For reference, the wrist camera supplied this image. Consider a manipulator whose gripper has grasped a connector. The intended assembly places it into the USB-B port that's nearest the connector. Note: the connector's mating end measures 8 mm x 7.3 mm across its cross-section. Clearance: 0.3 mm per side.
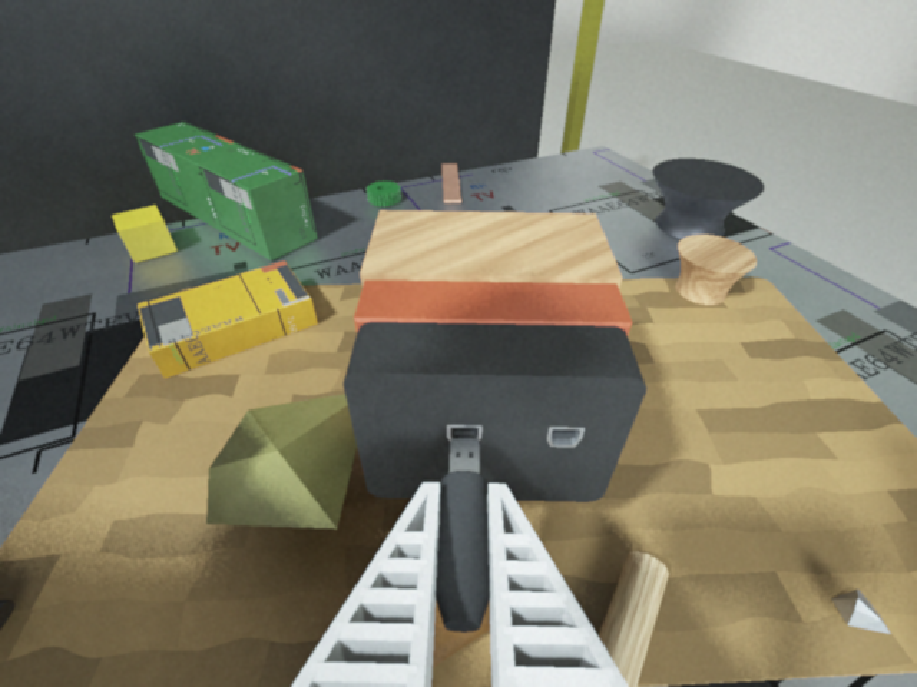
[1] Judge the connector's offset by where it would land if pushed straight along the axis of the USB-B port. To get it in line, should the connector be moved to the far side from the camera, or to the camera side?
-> To the far side from the camera, 3 mm.
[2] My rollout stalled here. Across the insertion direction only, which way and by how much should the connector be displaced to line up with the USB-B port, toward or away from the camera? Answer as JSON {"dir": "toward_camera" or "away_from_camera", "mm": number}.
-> {"dir": "away_from_camera", "mm": 3}
